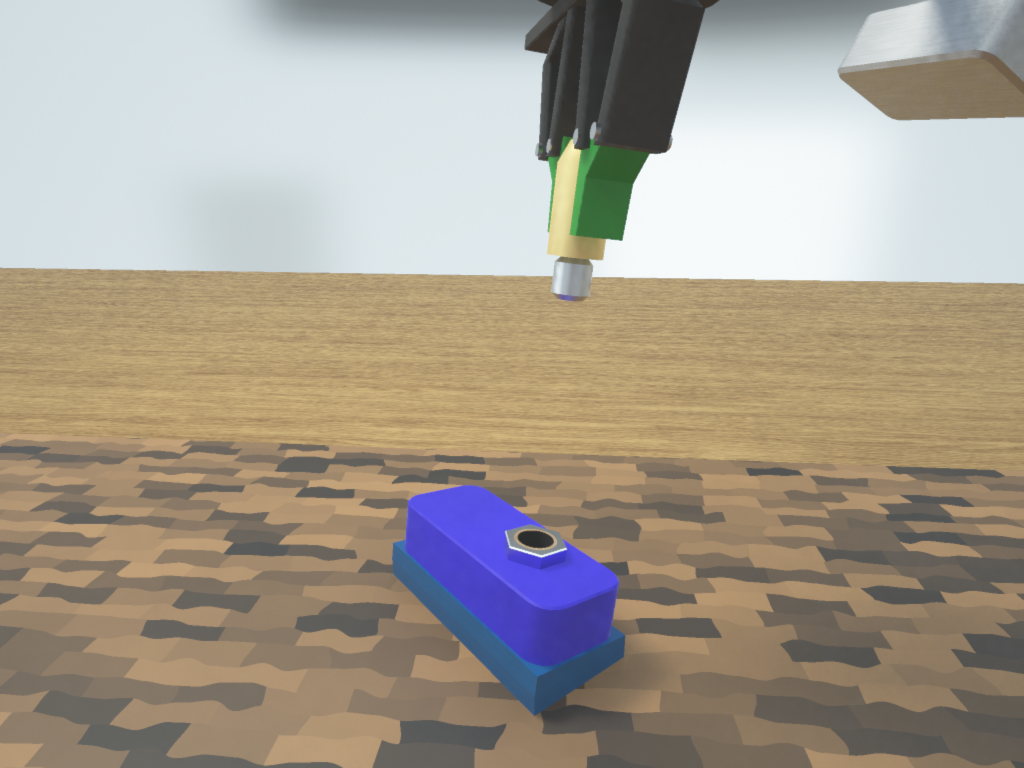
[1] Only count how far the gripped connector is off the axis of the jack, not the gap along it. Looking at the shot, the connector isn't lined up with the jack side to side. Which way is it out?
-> Right

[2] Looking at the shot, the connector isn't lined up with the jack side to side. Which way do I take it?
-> Left

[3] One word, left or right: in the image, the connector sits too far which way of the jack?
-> right
